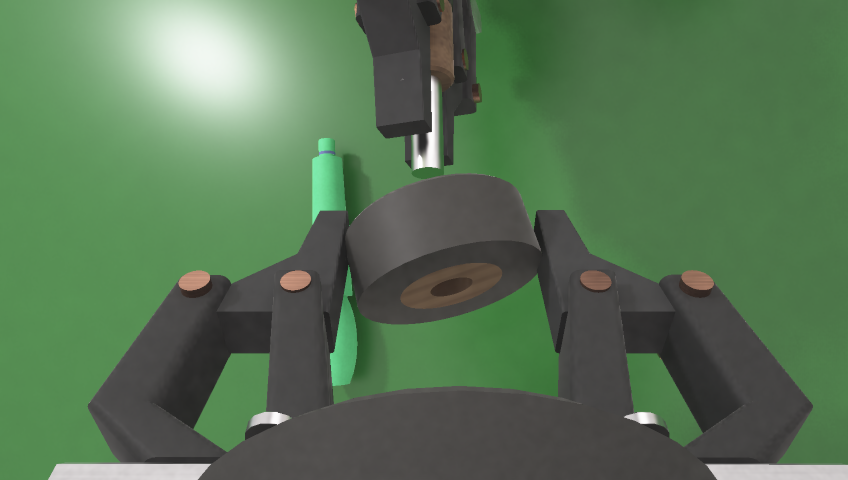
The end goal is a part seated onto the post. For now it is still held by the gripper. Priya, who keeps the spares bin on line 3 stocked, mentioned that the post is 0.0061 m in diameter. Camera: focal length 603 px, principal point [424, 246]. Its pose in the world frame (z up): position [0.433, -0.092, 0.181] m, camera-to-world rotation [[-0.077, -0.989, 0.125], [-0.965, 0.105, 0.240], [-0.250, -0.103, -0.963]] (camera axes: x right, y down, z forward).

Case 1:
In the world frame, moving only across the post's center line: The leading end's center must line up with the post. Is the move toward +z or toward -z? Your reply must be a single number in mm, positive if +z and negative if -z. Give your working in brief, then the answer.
Move to the right ≈ -0.8 mm, along [-0.06, -0.97, -0.24]
Move away from the viewer ≈ -1.1 mm, along [-0.13, 0.24, -0.96]
z: -0.8 × -0.24 + -1.1 × -0.96 = 1.2 mm
=> +1.2
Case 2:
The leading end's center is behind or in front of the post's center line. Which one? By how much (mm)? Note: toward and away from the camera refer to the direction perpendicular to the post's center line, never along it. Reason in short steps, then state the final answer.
Leading end at [433, 223], post at [427, 173]
Gap along the axis ≈ 9.5 mm
Pushed straight on, it lands at [432, 175]
Its miss has a component of 2.1 px away from the viewer
Scale that way ≈ 1.95 px/mm
Offset = 2.1 / 1.95 = 1.1 mm
=> Behind, 1.1 mm
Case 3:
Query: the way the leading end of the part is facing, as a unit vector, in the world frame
[0.94, 0.24, -0.26]
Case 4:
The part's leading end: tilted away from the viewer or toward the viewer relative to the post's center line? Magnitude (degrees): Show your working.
If it were straight, the part would be seen about 73° from end-on
It's seen about 63° from end-on
Its rear end leans 73 - 63 = 10° toward the viewer, so its leading end points away from the viewer
=> Away, 10 deg
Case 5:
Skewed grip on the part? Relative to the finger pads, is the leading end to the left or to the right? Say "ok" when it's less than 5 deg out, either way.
Left
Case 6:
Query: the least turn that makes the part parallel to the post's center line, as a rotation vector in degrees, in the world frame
[-2, -7, -15]
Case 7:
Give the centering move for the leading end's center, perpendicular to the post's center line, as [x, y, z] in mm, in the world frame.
[0.2, 0.5, 1.2]
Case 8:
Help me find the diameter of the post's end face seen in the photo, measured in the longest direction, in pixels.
32 px
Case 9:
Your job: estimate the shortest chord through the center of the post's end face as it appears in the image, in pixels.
12 px
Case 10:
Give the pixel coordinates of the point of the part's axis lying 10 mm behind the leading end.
[446, 271]
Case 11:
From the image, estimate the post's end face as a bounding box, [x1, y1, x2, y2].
[411, 167, 444, 179]
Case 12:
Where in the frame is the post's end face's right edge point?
[444, 172]
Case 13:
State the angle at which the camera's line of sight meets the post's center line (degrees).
68 deg
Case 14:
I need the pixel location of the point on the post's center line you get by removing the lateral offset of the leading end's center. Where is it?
[428, 221]
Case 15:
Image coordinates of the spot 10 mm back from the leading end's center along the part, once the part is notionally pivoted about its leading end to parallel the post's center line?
[434, 275]
